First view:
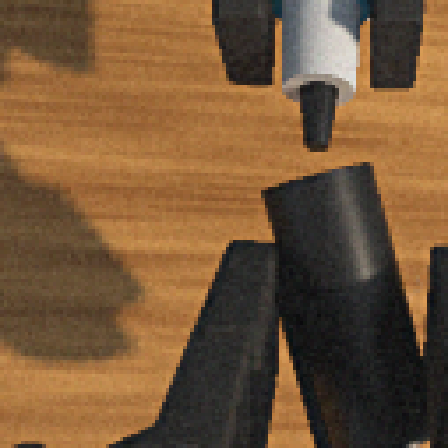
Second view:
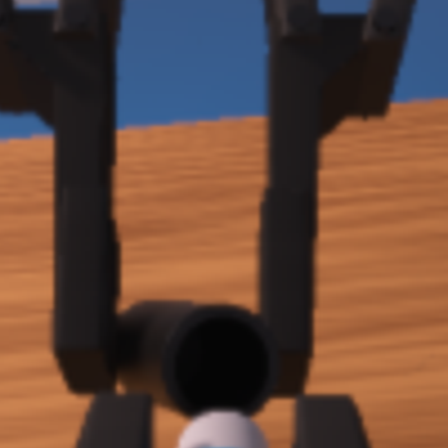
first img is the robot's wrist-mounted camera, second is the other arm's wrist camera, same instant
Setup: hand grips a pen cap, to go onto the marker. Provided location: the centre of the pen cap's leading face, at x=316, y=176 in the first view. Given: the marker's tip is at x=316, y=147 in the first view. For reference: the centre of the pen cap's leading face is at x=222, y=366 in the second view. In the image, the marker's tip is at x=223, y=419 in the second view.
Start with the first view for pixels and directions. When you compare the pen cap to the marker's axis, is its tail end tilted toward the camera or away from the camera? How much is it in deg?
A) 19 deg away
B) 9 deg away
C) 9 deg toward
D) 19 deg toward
A

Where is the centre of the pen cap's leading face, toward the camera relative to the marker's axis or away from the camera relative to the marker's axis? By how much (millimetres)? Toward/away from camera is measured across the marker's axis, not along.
Toward, 5.5 mm

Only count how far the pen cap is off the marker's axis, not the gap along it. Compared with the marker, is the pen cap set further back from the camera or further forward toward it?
Further forward
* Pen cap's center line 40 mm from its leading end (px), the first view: x=376, y=401
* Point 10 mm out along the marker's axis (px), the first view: x=315, y=200
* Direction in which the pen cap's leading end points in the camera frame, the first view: [-0.25, -0.96, -0.12]
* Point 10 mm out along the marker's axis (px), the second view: x=224, y=392
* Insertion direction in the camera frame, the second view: [0.01, 0.49, -0.87]
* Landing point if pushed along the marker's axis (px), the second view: x=222, y=386
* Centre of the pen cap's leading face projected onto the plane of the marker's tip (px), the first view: x=317, y=134

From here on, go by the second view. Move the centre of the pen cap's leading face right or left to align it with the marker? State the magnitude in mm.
Right, 0.3 mm

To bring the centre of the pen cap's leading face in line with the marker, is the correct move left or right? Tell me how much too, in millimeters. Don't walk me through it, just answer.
Right, 0.3 mm

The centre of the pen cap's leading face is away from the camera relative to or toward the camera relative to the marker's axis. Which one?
Toward
